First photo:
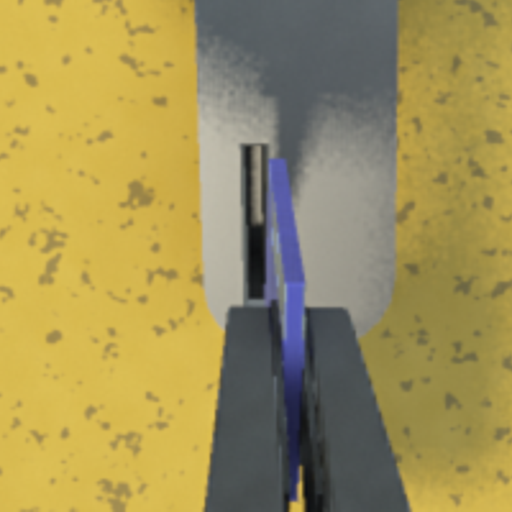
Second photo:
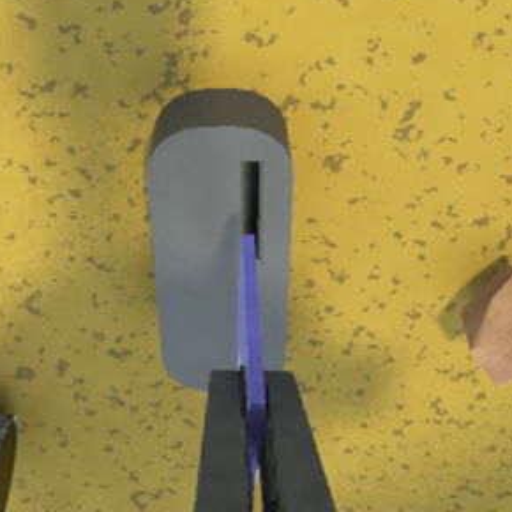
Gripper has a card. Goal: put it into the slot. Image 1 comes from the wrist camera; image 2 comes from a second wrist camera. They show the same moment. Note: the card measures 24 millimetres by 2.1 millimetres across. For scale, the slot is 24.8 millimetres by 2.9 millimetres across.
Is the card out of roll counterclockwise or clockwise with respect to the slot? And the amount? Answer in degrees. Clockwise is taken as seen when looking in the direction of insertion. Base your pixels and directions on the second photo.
clockwise, 3°

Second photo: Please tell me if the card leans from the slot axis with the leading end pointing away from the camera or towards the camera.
towards

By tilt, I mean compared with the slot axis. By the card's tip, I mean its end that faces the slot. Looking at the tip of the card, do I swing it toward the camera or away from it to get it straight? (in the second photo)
Away

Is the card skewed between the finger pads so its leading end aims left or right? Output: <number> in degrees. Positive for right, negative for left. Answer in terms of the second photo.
0

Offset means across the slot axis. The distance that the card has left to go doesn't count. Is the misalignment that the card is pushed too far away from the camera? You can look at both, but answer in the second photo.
Yes

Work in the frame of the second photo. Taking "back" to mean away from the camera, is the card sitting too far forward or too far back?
too far back

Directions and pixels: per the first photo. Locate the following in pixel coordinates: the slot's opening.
(256, 226)

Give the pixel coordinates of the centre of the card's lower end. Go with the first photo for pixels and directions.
(274, 245)

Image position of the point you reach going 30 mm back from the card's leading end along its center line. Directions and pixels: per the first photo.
(290, 383)

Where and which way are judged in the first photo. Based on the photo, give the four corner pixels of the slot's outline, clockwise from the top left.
(244, 148), (265, 147), (267, 302), (248, 302)

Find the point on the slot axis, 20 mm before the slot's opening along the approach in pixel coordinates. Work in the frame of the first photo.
(265, 310)

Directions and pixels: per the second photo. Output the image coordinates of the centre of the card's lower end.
(244, 279)

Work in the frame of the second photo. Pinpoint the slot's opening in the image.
(251, 215)

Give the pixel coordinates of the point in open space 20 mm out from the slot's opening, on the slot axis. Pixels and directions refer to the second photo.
(255, 289)

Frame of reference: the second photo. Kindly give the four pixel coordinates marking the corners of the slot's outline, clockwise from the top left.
(244, 164), (260, 163), (258, 262), (244, 262)

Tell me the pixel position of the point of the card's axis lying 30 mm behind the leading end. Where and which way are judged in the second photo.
(252, 436)

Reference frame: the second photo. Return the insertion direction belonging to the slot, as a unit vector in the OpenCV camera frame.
[0.02, -0.49, 0.87]

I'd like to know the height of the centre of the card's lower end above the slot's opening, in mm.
12.9 mm

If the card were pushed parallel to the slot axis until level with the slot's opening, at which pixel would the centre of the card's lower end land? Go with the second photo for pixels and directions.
(243, 233)

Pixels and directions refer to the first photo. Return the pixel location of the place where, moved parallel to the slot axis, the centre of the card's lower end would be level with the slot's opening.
(267, 196)
